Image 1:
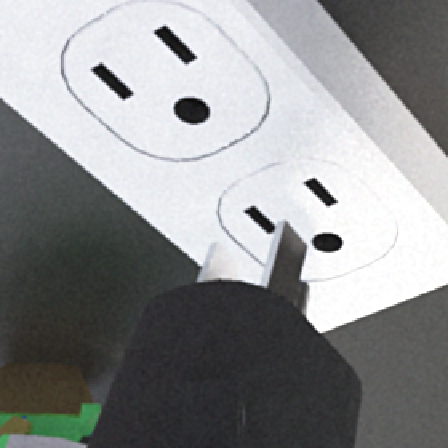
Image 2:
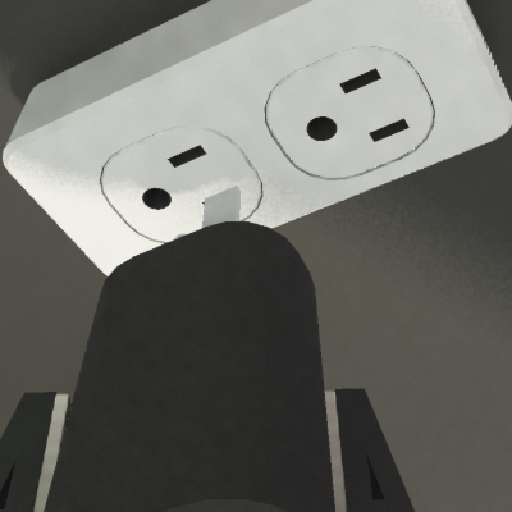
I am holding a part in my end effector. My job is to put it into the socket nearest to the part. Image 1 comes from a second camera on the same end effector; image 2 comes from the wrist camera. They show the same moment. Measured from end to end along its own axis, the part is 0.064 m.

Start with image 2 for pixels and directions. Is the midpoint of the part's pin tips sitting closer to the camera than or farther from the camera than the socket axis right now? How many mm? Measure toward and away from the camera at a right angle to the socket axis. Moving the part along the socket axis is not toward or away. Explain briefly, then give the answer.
Image 2: leading end at [213, 230], socket at [181, 188]
Image 1: leading end at [277, 263], socket at [308, 223]
Let g be the gap along the axis, d the offset away from image 2's camera, and s the offset to the right in image 2
s ≈ 6.9 mm
In image 2 it looks 6.7 mm out along the axis: 0.67 g + 0.74 d - 0.02 s = 6.7
In image 1 it looks -4.2 mm across the axis (right is positive): 1.0 d - 0.04 s = -4.2
Solving: g = 14.5 mm, d = -3.9 mm
Answer: 3.9 mm closer
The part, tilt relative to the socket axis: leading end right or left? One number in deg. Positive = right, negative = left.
0
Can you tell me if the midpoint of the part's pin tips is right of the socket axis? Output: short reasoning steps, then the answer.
Leading end at [213, 230], socket at [181, 188]
Gap along the axis ≈ 14.6 mm
Pushed straight in, it lands at [219, 176]
Its miss has a component of 35.4 px right
Scale that way ≈ 5.12 px/mm
Offset = 35.4 / 5.12 = 6.9 mm
Answer: yes
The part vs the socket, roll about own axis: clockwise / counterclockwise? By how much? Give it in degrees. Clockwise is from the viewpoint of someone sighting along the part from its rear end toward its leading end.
3 degrees clockwise
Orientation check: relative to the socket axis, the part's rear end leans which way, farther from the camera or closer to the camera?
closer
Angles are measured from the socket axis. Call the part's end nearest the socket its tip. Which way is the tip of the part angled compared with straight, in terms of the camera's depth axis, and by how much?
Away from the camera, 7°
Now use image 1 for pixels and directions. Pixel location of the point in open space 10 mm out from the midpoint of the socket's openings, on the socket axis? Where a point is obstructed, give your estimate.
[304, 269]
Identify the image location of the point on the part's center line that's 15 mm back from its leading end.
[256, 344]
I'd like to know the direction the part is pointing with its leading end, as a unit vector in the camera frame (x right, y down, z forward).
[0.15, -0.63, 0.76]
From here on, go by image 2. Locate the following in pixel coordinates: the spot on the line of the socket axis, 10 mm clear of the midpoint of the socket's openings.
[176, 224]
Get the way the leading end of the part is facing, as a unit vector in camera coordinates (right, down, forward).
[-0.04, -0.42, 0.91]
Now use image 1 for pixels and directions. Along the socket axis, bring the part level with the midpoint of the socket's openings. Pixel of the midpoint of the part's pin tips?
[285, 194]
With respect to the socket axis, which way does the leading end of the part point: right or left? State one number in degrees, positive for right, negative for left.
7
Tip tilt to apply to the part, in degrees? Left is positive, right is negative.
+7°
